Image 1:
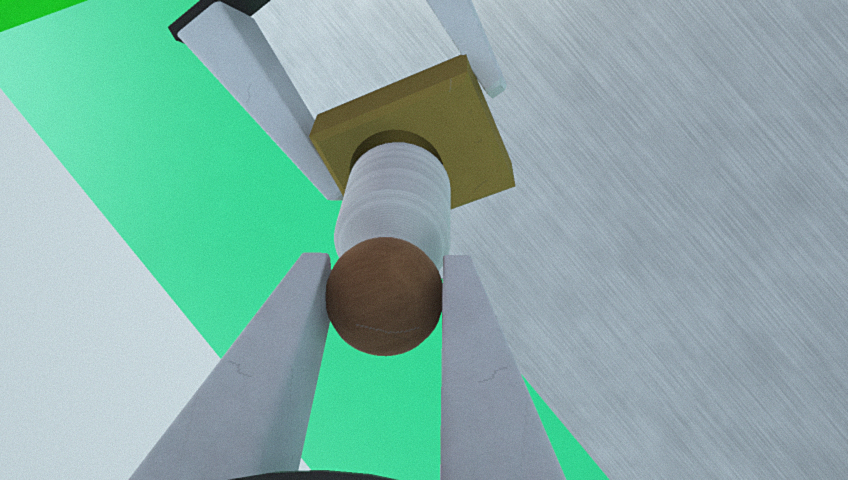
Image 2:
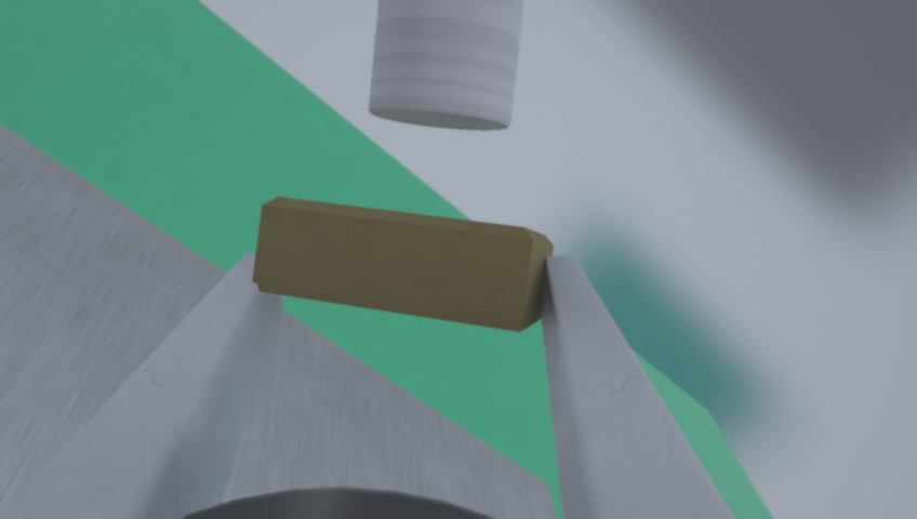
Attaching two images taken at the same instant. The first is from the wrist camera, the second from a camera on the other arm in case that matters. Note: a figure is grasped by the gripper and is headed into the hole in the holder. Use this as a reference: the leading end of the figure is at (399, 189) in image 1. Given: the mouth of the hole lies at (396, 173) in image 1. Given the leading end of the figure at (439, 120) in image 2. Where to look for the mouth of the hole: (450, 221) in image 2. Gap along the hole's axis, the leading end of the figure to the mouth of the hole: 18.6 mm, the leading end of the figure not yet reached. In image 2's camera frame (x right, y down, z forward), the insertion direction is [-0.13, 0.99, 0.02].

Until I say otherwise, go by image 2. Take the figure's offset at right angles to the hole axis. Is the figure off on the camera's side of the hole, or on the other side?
the camera's side
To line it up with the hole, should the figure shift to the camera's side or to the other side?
the other side
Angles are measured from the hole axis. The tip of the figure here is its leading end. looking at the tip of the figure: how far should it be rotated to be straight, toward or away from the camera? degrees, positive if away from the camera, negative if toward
-3°
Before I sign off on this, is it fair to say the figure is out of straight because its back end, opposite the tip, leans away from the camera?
No
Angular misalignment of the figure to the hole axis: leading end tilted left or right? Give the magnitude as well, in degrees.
2° right
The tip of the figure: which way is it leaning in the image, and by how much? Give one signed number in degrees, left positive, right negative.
-2°
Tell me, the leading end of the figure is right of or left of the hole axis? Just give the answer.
Left
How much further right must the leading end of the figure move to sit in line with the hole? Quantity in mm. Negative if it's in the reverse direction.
5
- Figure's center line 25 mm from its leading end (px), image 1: (392, 236)
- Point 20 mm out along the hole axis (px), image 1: (392, 208)
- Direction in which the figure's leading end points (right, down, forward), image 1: [0.04, -0.51, 0.86]
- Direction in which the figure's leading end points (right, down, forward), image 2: [-0.10, 0.99, 0.07]
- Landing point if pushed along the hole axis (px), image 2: (426, 217)
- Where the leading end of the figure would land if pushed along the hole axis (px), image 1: (402, 157)
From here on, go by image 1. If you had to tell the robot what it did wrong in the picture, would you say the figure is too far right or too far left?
I'd say it's too far right.
